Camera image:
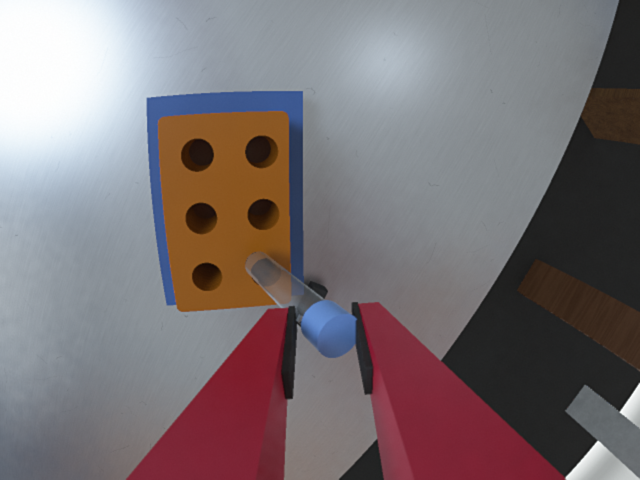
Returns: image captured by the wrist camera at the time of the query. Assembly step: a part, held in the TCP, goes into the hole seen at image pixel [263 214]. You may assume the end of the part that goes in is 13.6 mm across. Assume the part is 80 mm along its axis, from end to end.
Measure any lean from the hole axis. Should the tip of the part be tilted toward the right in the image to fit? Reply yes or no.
yes
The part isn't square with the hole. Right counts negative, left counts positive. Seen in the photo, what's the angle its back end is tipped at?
-15°
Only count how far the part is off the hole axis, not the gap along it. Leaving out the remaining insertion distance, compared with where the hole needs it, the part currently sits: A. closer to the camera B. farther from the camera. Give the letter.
B
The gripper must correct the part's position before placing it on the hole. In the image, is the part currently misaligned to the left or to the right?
To the left
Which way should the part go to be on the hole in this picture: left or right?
right
